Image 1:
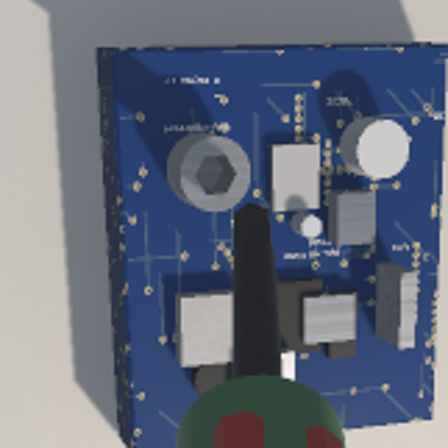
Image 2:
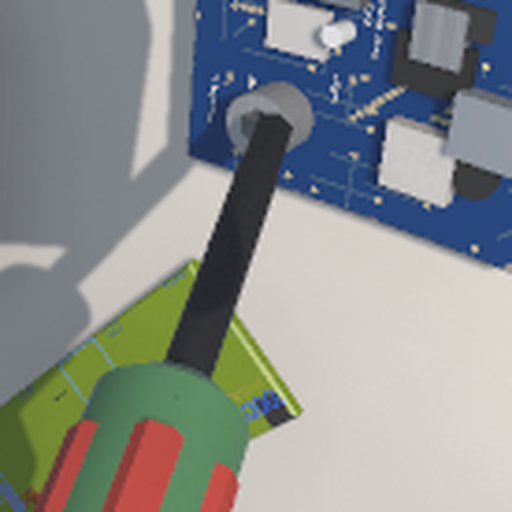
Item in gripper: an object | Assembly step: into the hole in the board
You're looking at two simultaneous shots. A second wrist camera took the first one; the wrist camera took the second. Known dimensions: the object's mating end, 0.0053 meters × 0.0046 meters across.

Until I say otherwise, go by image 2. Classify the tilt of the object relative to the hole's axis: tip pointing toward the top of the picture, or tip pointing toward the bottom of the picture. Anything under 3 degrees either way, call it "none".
up
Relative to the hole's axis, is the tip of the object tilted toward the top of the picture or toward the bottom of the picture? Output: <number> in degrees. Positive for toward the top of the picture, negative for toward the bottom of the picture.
24.6
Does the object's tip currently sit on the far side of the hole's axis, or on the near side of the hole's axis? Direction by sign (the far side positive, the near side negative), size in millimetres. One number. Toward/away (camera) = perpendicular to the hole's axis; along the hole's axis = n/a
-6.1
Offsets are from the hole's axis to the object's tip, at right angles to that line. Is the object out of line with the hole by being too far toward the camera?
Yes
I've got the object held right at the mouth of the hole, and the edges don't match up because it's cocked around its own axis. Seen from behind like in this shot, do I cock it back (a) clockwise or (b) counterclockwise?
b
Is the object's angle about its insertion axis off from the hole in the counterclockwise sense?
No.
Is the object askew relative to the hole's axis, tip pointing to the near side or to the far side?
far side
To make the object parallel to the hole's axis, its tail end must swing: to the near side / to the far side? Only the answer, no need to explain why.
far side
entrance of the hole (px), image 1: (215, 174)
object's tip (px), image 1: (252, 219)
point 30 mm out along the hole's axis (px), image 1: (294, 202)
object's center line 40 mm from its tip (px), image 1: (258, 393)
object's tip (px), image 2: (274, 126)
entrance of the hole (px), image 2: (256, 127)
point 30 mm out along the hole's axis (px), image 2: (126, 197)
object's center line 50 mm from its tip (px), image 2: (166, 426)
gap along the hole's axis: 5.3 mm
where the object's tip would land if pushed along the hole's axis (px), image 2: (293, 116)
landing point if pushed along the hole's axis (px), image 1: (239, 214)
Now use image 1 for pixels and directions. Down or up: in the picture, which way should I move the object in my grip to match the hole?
up
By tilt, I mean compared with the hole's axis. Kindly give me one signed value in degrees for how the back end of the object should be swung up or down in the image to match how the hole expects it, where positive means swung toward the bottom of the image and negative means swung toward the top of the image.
-23.2°
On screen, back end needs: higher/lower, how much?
Higher, 23.2°
